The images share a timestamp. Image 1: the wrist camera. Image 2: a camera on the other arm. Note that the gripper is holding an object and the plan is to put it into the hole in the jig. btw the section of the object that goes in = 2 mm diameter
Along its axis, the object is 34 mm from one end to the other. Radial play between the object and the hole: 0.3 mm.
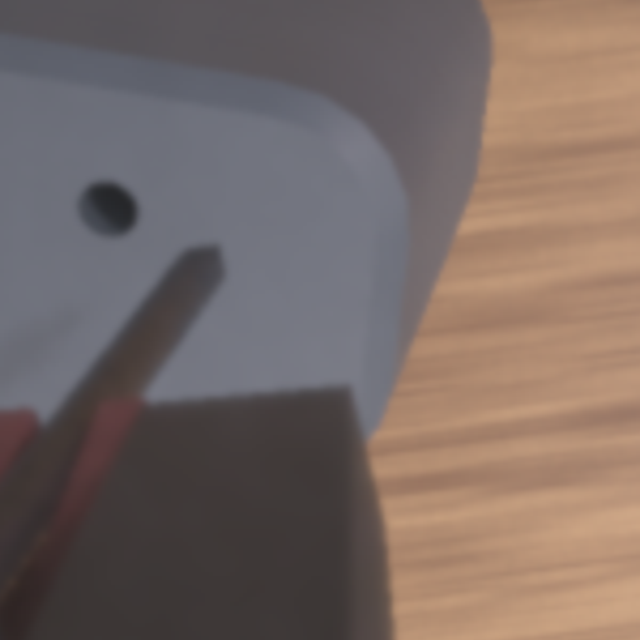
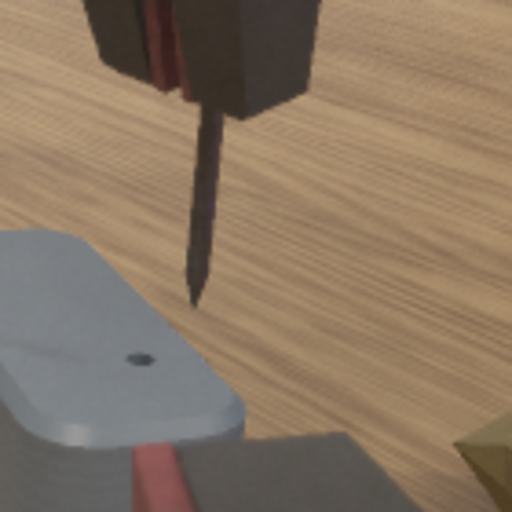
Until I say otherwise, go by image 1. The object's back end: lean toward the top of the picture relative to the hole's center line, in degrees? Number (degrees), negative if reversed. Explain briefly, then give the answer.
Tip at (217, 247)
20 mm back along its center line: (70, 444)
If it were straight, that would be at (70, 444)
The difference has a component of 0.0 px toward the top of the picture
At about 29.25 px/mm, that's 0.0 / 29.25 = 0.0 mm
Its back end leans asin(0.0 / 20) = 0° that way
So: 0

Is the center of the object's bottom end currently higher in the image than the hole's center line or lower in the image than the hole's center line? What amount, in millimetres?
0.5 mm higher

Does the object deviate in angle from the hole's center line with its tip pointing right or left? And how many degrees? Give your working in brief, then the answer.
Tip at (217, 247)
20 mm back along its center line: (70, 444)
If it were straight, that would be at (70, 444)
The difference has a component of 0.0 px right
At about 32.25 px/mm, that's 0.0 / 32.25 = 0.0 mm
Its back end leans asin(0.0 / 20) = 0° that way
So: 0°
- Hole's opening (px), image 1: (108, 209)
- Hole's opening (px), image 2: (140, 359)
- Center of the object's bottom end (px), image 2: (193, 308)
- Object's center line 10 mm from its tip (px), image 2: (204, 191)
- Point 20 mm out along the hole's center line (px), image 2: (158, 136)
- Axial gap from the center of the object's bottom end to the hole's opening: 7.2 mm
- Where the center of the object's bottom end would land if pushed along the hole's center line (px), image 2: (186, 387)
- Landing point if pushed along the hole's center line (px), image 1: (254, 196)
